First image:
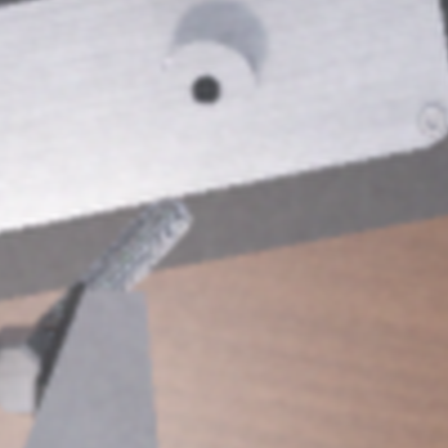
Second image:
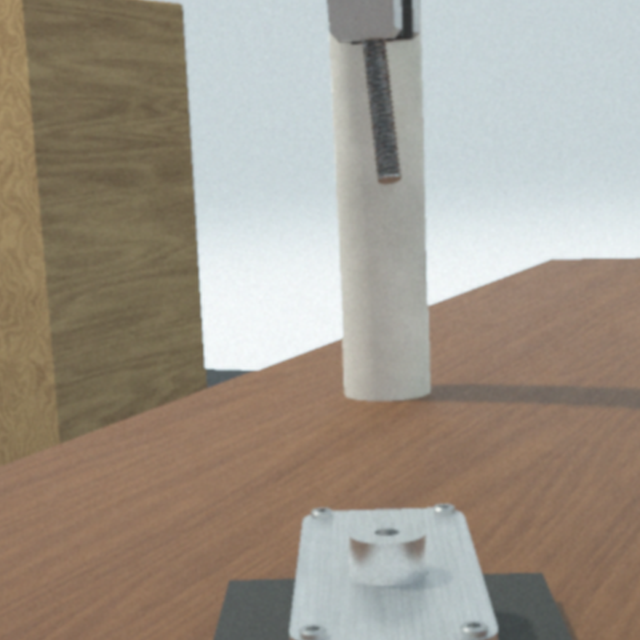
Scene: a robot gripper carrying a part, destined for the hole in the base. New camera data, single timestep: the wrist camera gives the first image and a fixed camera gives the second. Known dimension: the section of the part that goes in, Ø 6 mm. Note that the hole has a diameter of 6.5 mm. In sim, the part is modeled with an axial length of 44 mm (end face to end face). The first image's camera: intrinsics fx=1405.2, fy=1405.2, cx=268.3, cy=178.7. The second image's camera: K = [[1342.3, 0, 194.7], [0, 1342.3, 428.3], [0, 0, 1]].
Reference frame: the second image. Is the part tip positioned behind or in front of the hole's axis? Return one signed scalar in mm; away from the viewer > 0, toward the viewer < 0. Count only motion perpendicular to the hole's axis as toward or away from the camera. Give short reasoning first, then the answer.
The second image: tip at [389, 180], hole at [387, 532]
The first image: tip at [171, 213], hole at [206, 90]
Let g be the gap along the axis, d the offset away from the second image's camera, and s the offset to the right in the second image
s ≈ 3.6 mm
In the second image it looks 84.1 mm out along the axis: 0.96 g + 0.29 d = 84.1
In the first image it looks -0.5 mm across the axis (right is positive): -0.91 d - 0.42 s = -0.5
Solving: g = 87.9 mm, d = -1.1 mm
=> -1.1
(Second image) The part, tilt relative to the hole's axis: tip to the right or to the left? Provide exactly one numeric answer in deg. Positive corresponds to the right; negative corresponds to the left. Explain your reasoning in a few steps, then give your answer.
Tip at [389, 180]
30 mm back along its center line: [376, 63]
If it were straight, that would be at [385, 51]
The difference has a component of 9.5 px to the left
At about 4.23 px/mm, that's 9.5 / 4.23 = 2.2 mm
Its back end leans asin(2.2 / 30) = 4° that way, so its tip points to the right
=> 4
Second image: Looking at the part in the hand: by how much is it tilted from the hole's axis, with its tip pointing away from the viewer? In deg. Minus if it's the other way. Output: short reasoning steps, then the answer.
If it were straight, the part would be seen about 88° from end-on
It's seen about 109° from end-on
Its back end leans 109 - 88 = 21° away from the viewer, so its tip points toward the viewer
=> -21
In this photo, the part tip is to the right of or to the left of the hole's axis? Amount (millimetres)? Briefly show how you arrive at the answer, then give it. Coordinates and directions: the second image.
Tip at [389, 180], hole at [387, 532]
Gap along the axis ≈ 88.0 mm
Pushed straight in, it lands at [401, 533]
Its miss has a component of 14.2 px to the right
Scale that way ≈ 3.98 px/mm
Offset = 14.2 / 3.98 = 3.6 mm
=> 3.6 mm right
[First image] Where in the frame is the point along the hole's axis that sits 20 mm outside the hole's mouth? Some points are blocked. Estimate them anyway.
[200, 115]
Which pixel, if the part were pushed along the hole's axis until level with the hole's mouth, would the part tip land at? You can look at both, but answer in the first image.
[208, 72]
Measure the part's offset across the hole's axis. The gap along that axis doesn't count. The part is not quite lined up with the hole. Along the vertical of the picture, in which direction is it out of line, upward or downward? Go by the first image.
Upward
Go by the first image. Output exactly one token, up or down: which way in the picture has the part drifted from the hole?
up
